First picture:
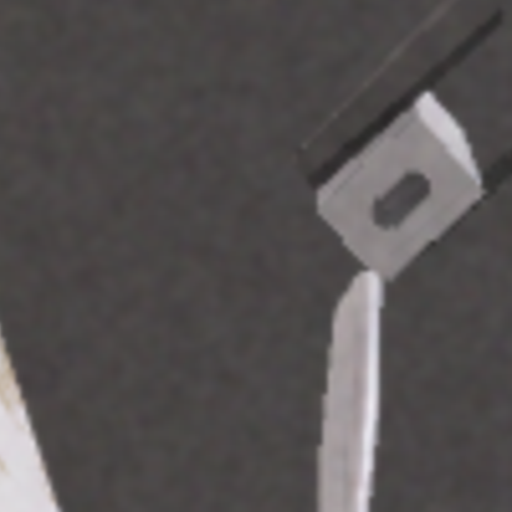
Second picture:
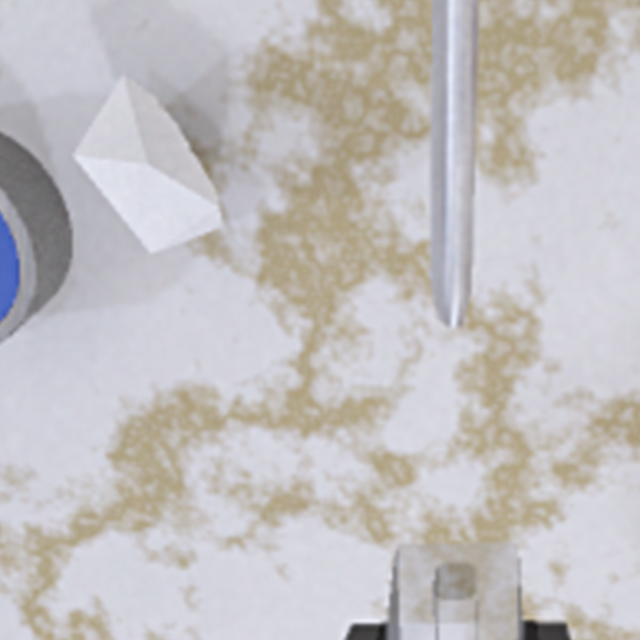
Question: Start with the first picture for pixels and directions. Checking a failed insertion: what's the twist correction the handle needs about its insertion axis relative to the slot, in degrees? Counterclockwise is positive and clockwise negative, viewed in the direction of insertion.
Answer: -17°

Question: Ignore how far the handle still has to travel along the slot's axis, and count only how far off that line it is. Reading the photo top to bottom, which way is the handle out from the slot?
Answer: Toward the bottom

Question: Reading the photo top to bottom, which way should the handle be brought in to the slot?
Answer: Toward the top

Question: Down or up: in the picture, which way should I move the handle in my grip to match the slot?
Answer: up

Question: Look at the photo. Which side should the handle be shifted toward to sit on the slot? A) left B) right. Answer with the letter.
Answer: B

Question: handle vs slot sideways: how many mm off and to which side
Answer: 6.3 mm, left

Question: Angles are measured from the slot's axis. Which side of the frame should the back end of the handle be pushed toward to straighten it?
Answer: Right

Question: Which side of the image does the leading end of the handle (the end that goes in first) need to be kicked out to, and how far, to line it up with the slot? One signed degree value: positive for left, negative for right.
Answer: 2°
